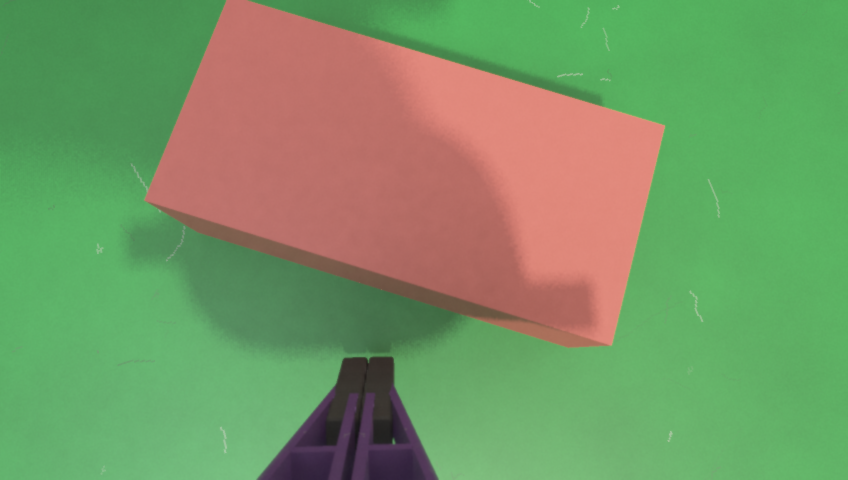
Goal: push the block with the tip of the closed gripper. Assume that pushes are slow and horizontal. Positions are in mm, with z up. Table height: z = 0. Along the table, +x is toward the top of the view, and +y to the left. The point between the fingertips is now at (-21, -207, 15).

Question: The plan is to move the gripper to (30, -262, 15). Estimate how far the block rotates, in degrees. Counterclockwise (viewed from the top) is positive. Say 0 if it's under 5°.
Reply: 35

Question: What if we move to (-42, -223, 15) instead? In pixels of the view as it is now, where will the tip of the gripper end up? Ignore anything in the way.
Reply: (424, 454)
